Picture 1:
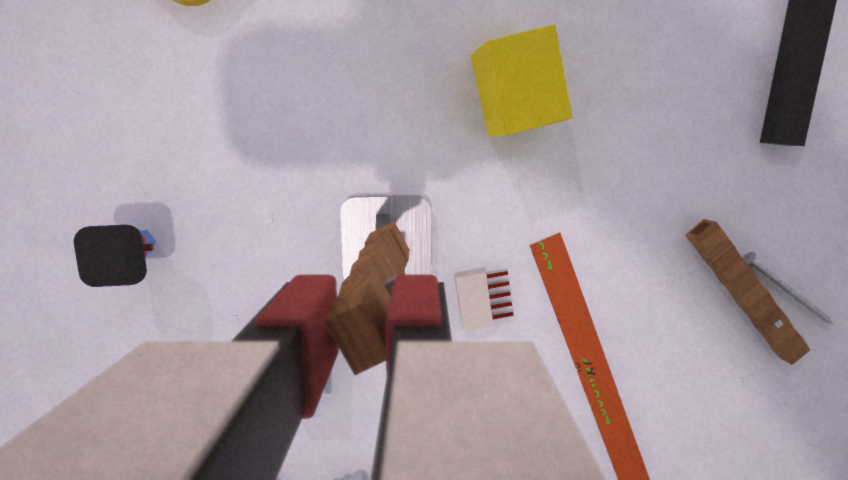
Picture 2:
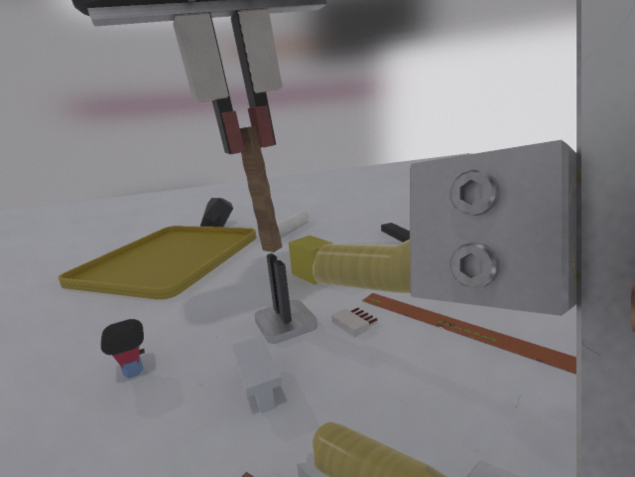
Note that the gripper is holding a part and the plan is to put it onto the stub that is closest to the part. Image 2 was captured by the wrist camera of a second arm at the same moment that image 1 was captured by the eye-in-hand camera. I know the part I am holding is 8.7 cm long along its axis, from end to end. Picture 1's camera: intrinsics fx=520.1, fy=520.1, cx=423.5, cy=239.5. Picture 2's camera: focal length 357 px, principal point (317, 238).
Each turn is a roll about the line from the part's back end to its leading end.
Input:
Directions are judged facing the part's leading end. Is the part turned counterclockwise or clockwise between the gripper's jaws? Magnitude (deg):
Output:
Clockwise, 27.0°
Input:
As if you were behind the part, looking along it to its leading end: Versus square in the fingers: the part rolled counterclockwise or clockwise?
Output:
Counterclockwise
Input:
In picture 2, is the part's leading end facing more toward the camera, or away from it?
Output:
Away
